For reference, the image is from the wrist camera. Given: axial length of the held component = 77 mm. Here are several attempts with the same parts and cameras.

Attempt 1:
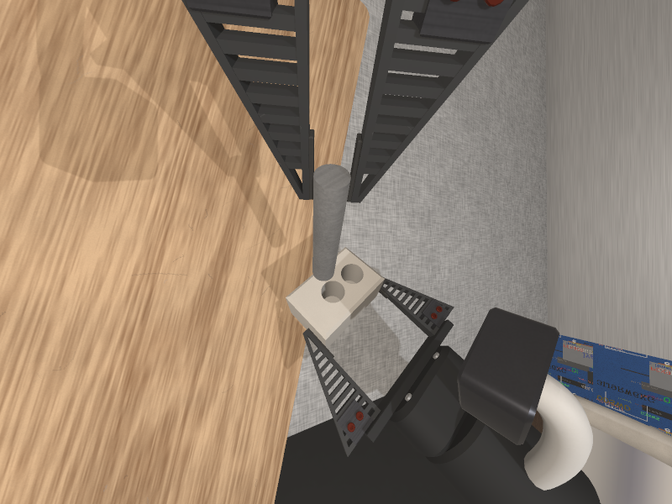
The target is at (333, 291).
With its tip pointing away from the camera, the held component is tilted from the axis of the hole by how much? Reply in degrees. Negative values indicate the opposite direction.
0.2

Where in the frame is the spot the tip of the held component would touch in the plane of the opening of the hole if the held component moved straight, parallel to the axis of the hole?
(323, 285)

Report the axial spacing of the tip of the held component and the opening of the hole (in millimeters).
22

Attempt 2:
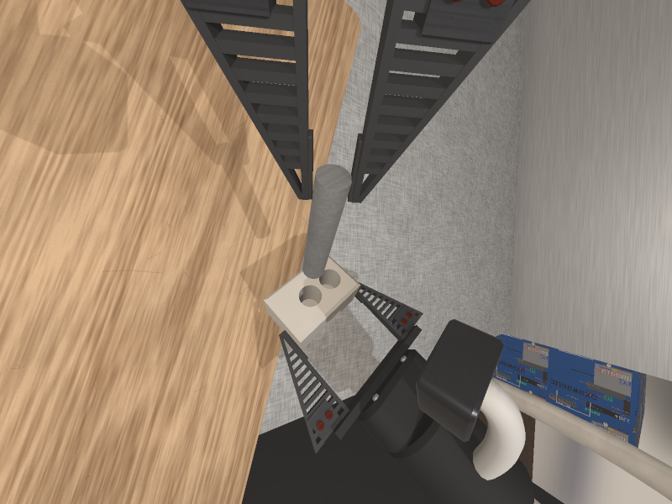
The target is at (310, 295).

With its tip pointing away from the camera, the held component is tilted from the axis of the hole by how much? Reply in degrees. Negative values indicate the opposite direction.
0.5

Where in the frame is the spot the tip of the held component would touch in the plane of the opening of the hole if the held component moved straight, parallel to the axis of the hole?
(311, 287)

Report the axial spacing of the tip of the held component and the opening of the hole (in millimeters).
30

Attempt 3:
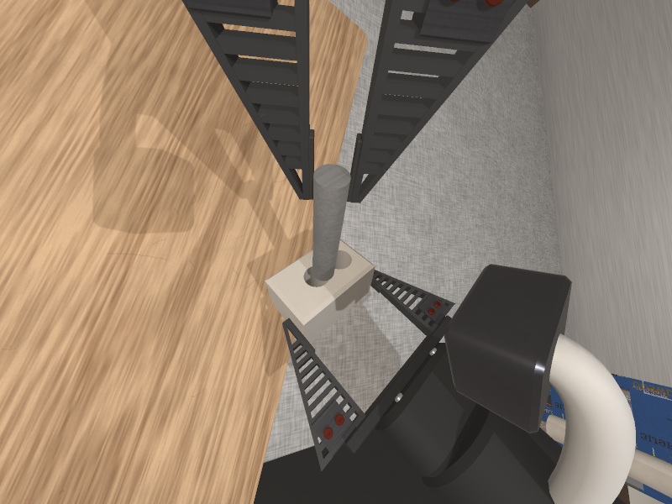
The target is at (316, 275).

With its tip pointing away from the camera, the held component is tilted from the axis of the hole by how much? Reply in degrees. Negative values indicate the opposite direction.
8.2

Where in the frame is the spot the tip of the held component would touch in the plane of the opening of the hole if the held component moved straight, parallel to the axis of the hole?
(323, 273)

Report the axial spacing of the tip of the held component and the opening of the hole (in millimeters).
2

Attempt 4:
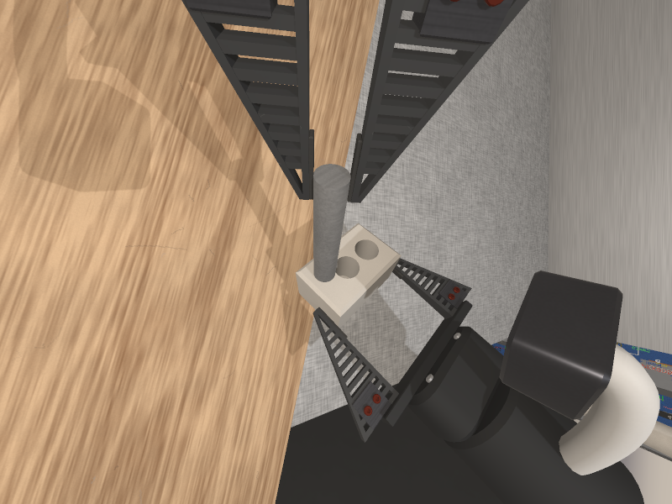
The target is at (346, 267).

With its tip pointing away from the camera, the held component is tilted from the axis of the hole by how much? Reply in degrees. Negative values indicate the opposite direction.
-0.8

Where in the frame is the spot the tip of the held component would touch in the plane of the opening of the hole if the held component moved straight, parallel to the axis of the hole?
(324, 272)

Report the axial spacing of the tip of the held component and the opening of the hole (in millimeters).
0

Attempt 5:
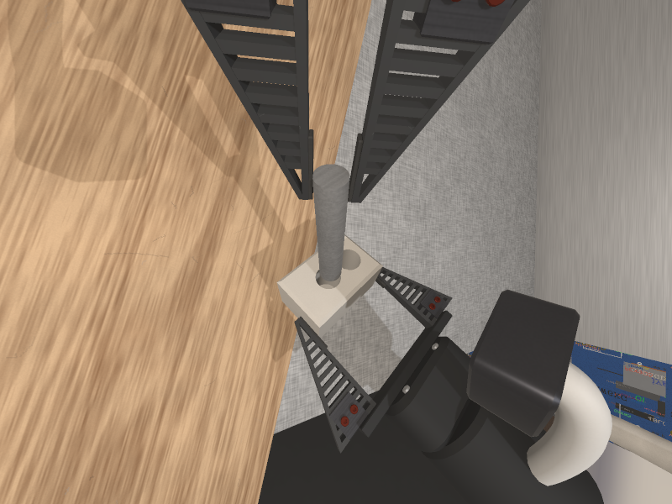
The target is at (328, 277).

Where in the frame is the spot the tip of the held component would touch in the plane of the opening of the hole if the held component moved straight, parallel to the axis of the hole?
(329, 275)

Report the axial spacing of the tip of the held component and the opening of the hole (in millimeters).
6

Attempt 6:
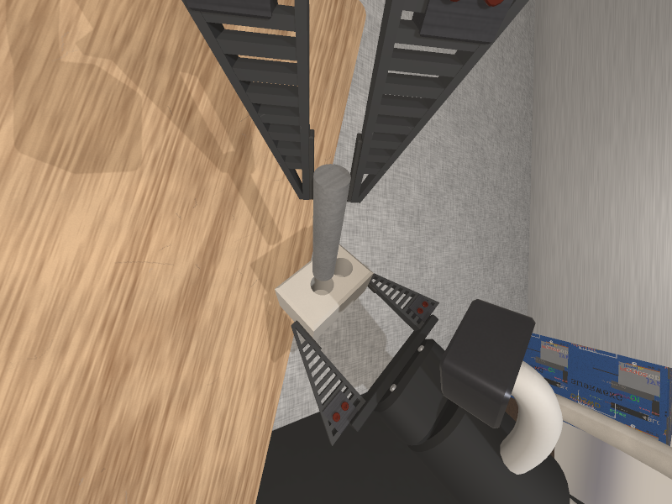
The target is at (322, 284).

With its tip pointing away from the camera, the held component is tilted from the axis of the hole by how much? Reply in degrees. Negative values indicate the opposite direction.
0.0

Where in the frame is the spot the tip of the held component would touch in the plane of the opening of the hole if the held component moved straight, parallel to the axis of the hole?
(322, 284)

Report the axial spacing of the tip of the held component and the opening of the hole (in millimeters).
20

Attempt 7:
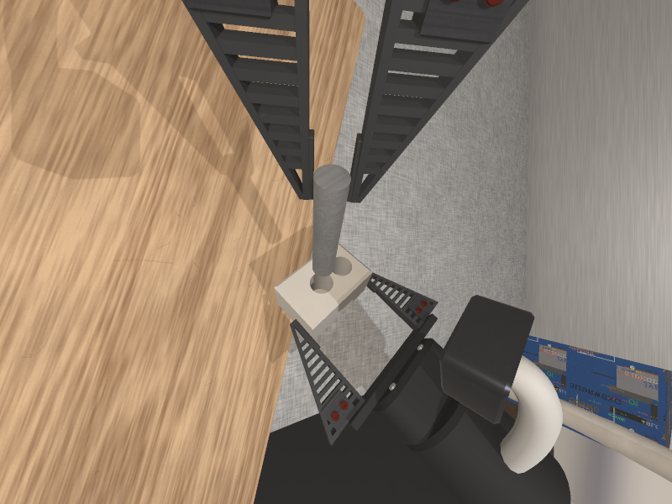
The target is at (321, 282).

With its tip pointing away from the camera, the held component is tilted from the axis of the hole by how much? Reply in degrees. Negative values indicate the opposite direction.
3.8

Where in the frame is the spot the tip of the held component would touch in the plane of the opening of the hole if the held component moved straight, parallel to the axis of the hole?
(321, 280)

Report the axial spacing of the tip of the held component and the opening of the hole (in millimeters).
19

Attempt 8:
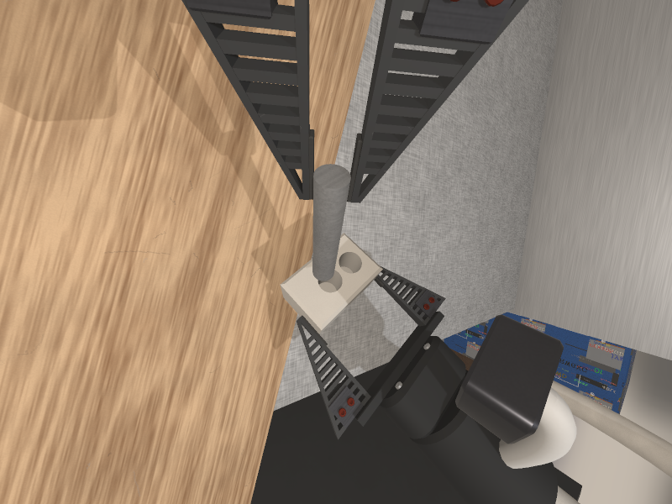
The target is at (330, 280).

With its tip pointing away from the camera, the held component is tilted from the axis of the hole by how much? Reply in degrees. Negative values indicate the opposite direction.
-6.1

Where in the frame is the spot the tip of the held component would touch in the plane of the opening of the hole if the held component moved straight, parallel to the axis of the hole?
(322, 276)

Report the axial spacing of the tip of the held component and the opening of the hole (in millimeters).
11
